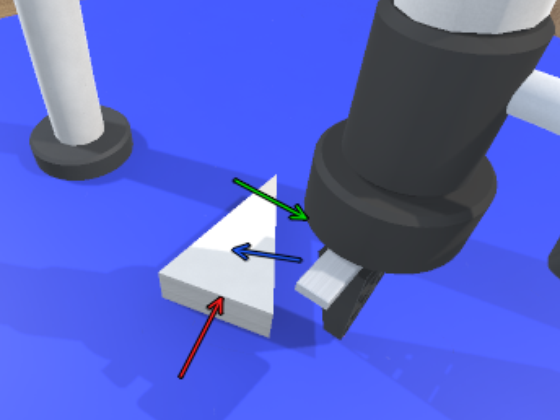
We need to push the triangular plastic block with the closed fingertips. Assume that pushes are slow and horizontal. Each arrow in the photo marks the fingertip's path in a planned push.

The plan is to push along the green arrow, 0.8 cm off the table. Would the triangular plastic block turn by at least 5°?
Yes
